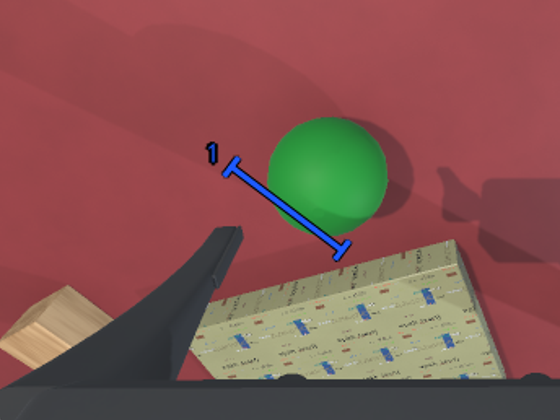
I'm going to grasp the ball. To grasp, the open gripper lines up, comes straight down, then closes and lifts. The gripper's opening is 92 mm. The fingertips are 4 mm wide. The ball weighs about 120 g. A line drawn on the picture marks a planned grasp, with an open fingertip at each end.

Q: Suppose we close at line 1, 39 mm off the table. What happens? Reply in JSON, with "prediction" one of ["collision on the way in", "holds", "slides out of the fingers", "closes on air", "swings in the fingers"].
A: {"prediction": "closes on air"}
